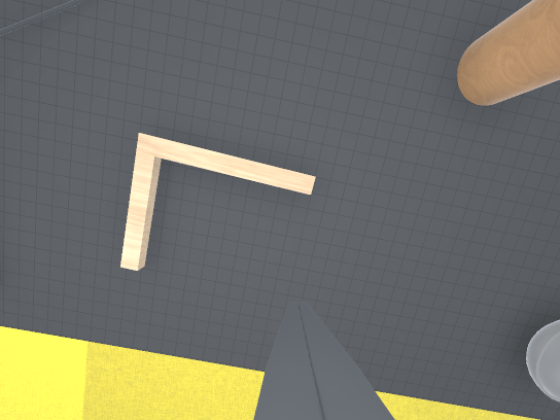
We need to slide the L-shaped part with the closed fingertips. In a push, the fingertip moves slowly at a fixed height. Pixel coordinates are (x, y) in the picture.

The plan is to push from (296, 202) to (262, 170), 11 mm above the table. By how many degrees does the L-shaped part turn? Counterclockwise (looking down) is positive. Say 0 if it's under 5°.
7
